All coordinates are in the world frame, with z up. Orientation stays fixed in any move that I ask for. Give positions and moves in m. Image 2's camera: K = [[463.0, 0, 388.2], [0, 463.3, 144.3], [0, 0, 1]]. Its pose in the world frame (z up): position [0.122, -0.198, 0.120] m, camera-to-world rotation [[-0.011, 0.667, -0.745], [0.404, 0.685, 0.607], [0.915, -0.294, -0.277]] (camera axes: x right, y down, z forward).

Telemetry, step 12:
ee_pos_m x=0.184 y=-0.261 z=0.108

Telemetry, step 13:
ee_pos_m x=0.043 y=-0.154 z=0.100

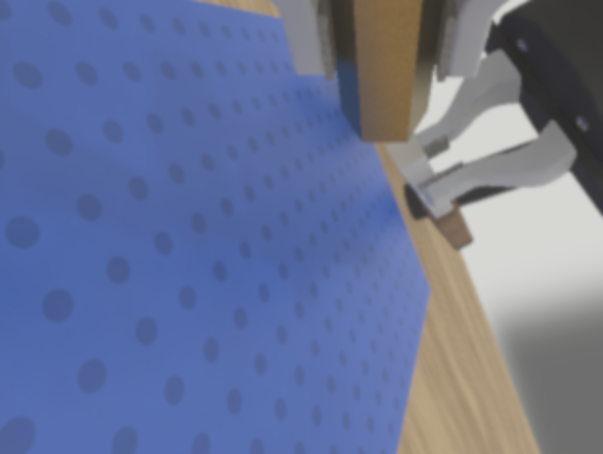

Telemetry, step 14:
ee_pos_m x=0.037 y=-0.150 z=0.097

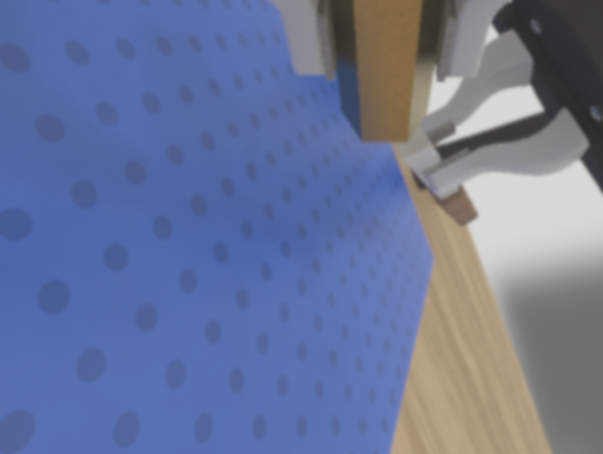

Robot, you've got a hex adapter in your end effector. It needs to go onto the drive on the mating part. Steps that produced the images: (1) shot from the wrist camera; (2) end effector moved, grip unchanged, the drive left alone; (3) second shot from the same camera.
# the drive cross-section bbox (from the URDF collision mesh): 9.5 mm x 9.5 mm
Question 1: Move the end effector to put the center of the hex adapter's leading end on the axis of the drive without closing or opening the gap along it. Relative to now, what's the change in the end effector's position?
x=0.001 y=0.001 z=0.001
